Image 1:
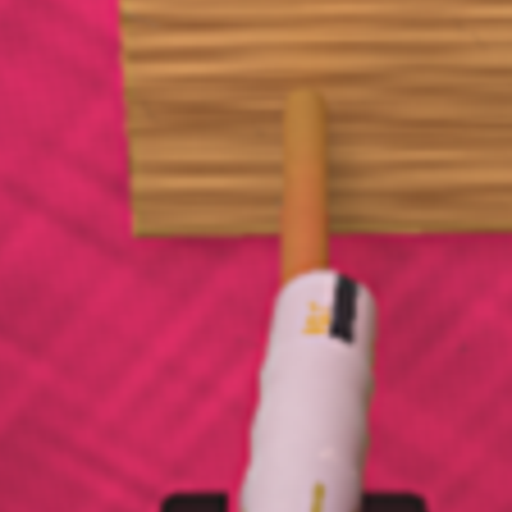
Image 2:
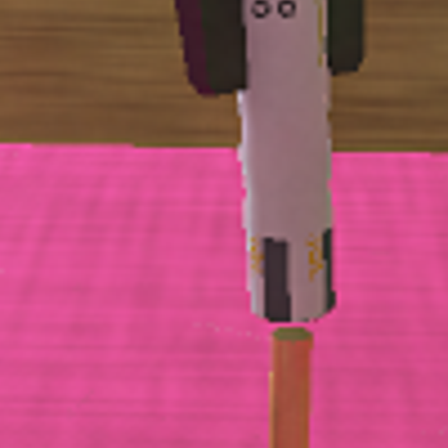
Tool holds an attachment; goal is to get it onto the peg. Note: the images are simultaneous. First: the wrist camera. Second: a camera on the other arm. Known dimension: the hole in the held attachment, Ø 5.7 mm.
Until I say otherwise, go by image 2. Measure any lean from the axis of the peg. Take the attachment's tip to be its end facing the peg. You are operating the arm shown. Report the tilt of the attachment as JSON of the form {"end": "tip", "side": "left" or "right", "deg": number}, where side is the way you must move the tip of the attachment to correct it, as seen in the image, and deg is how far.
{"end": "tip", "side": "left", "deg": 4}

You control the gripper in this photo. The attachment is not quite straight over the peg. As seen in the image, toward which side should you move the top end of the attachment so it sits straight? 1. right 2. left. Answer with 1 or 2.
1

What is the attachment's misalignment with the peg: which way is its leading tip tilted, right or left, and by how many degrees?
Right, 4 degrees

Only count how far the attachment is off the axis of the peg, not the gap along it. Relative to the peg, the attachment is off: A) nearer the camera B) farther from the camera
B

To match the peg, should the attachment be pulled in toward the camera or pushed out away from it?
Pulled in

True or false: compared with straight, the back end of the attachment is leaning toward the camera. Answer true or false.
true
